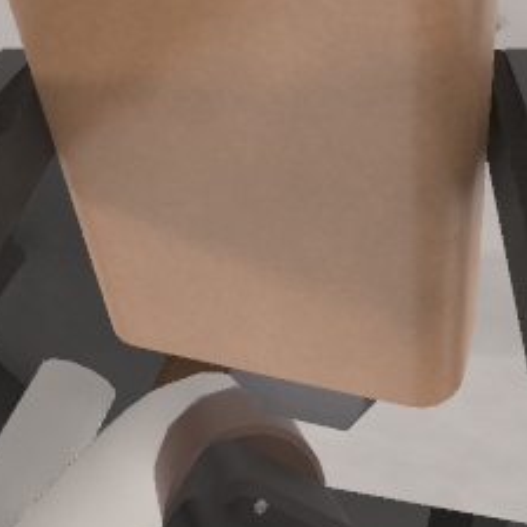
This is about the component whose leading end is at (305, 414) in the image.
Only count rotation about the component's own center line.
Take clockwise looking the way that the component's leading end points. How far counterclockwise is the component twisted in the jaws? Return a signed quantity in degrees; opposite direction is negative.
-15
